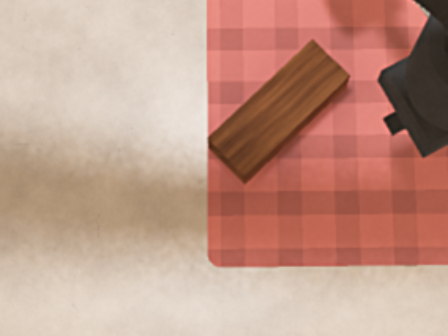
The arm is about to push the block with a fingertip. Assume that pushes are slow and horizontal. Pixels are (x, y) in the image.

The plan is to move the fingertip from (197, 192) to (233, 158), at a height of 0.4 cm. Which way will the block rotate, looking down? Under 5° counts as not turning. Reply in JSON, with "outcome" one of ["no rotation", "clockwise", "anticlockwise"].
{"outcome": "no rotation"}
